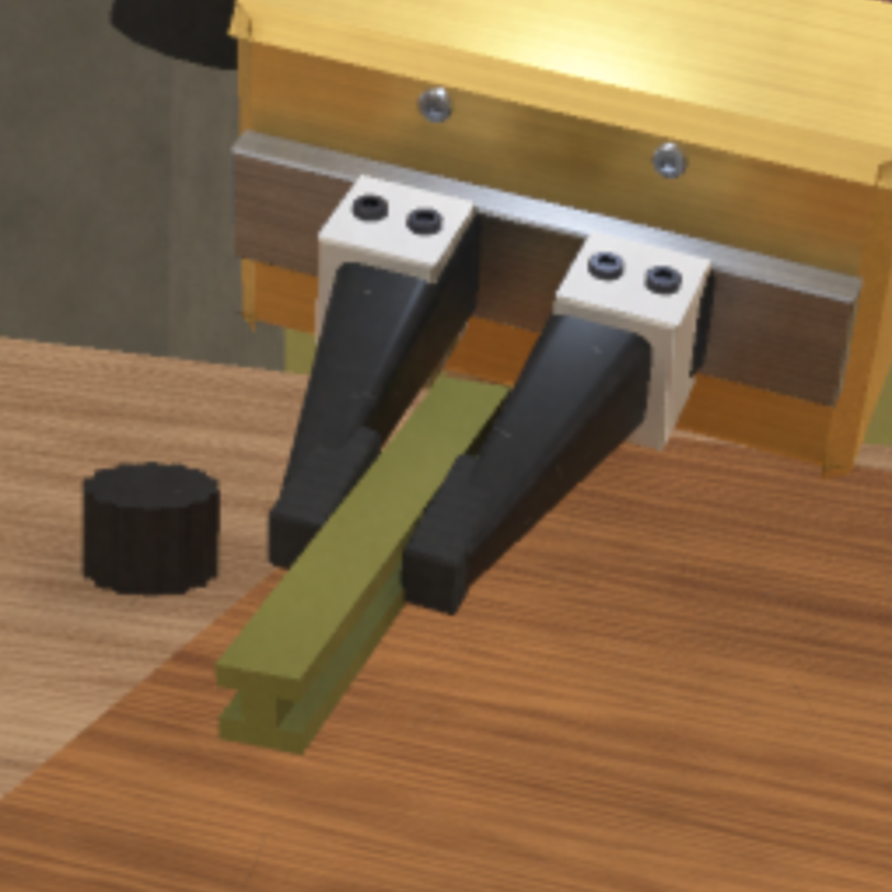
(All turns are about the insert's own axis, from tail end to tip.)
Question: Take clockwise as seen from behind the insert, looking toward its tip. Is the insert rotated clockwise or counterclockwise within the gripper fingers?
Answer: clockwise
